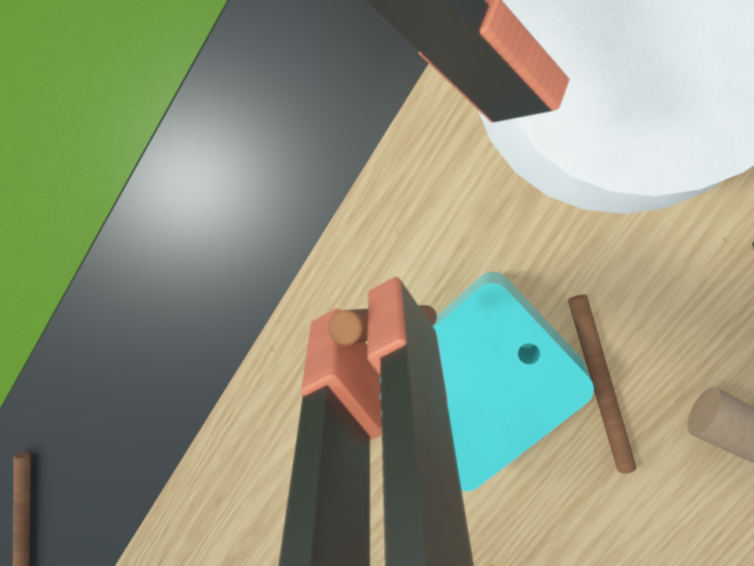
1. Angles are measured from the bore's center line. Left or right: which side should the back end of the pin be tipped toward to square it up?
Right

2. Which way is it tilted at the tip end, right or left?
right

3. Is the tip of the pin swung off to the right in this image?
Yes.

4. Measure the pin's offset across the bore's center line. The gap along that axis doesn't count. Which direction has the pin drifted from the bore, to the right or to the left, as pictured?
It has drifted to the left.

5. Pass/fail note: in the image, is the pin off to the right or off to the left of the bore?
Off to the left

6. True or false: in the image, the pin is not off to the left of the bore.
False

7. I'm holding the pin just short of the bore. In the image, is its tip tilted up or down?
Down

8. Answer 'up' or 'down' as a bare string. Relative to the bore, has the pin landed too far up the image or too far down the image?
up

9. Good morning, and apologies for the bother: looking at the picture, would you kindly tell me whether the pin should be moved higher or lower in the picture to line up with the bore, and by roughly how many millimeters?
Lower, by 19.8 mm
